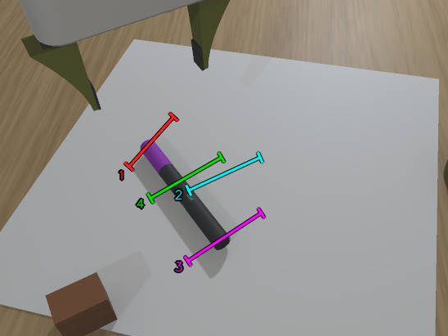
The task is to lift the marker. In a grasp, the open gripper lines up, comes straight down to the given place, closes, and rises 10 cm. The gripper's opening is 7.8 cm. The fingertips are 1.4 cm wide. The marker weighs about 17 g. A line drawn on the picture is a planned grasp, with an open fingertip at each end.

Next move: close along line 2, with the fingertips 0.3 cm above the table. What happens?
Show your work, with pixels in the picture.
Open fingertips: (188, 190) and (260, 157)
Way in: a finger hits the marker at (185, 187).
Answer: A finger hits the marker on the way in.
